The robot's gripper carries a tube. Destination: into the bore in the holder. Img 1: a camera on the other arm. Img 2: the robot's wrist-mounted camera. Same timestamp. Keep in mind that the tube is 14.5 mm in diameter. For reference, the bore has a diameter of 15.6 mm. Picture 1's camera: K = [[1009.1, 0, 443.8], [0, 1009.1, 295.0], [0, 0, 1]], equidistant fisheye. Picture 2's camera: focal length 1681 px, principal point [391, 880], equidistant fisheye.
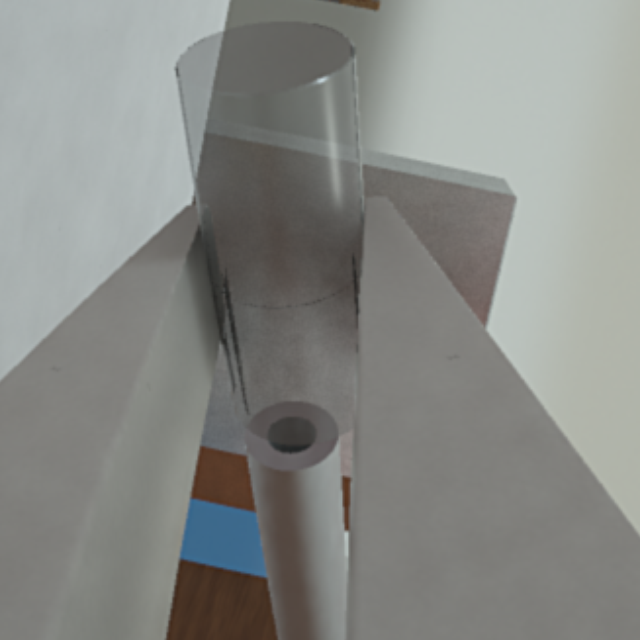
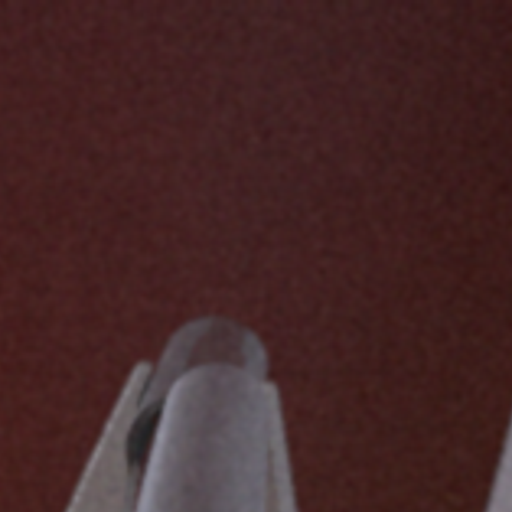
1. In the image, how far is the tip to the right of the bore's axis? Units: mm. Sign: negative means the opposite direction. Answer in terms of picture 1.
-2.6
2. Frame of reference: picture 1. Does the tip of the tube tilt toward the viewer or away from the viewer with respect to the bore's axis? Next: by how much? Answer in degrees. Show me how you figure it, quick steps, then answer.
Tip at [291, 434]
50 mm back along its center line: [311, 609]
If it were straight, that would be at [322, 619]
The difference has a component of 11.3 px away from the viewer
At about 4.27 px/mm, that's 11.3 / 4.27 = 2.6 mm
Its back end leans asin(2.6 / 50) = 3° that way, so its tip points toward the viewer
So: toward, 3 deg
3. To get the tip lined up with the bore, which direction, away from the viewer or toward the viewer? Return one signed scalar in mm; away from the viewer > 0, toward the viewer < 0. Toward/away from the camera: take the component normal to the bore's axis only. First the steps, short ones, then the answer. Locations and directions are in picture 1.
Picture 1: tip at [291, 434], bore at [304, 393]
Picture 2: tip at [217, 414], bore at [185, 451]
Let g be the gap along the axis, d the offset away from picture 1's camera, and s the offset to the right in picture 1
s ≈ -2.6 mm
In picture 1 it looks 6.0 mm out along the axis: 0.74 g - 0.68 d - 0.01 s = 6.0
In picture 2 it looks -6.3 mm out along the axis: 0.35 g - 0.94 d + 0.01 s = -6.3
Solving: g = 21.6 mm, d = 14.7 mm
So: -14.7
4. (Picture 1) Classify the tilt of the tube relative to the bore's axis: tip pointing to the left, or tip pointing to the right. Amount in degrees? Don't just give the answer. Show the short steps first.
Tip at [291, 434]
50 mm back along its center line: [311, 609]
If it were straight, that would be at [322, 619]
The difference has a component of 9.3 px to the left
At about 5.26 px/mm, that's 9.3 / 5.26 = 1.8 mm
Its back end leans asin(1.8 / 50) = 2° that way, so its tip points to the right
So: right, 2 deg
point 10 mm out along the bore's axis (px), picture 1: [311, 447]
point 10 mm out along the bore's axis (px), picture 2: [177, 473]
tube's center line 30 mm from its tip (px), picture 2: [206, 480]
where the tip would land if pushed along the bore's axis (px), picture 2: [231, 370]
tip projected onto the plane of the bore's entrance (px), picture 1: [275, 325]
